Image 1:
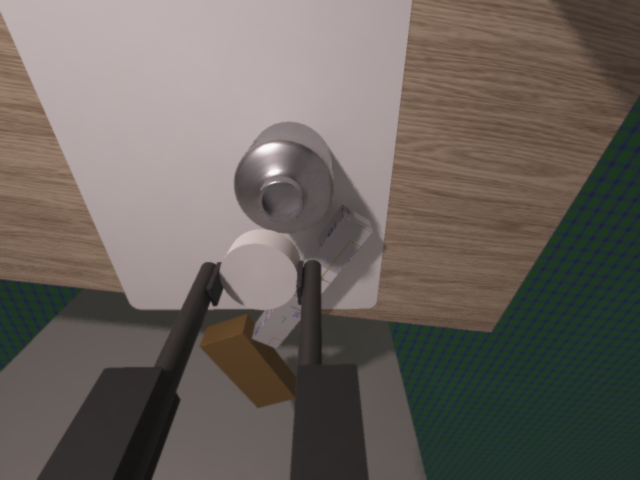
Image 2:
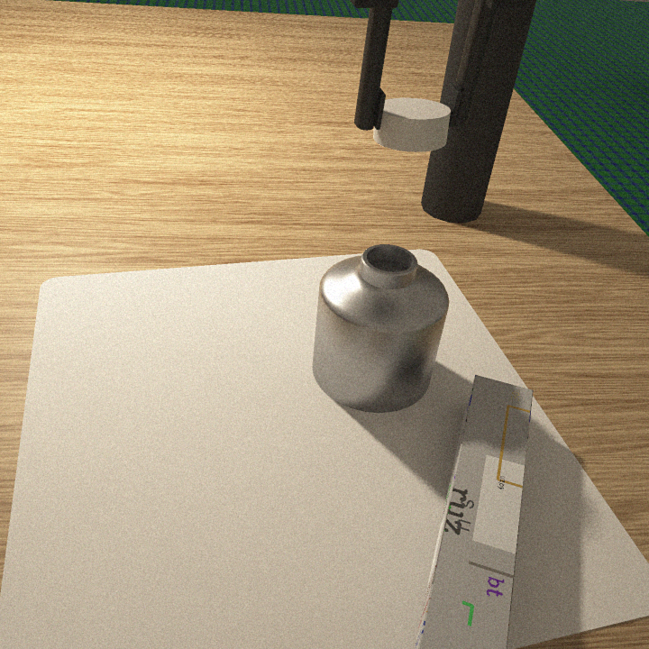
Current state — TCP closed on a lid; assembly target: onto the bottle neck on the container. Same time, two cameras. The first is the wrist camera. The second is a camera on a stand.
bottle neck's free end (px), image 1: (280, 203)
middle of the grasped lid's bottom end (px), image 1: (265, 261)
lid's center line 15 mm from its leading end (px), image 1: (258, 278)
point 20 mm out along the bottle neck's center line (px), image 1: (277, 216)
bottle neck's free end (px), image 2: (389, 258)
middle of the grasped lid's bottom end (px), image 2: (409, 139)
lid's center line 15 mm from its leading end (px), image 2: (412, 108)
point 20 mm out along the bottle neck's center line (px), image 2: (394, 227)
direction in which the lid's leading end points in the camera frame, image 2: [-0.03, 0.83, 0.56]
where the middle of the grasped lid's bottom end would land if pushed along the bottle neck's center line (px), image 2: (389, 258)
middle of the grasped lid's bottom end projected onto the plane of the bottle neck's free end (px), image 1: (280, 202)
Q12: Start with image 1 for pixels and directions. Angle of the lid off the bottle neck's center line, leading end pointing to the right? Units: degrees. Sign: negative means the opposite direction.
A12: 3
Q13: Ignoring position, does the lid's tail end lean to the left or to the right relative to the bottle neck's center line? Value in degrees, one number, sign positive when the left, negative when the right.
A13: 3
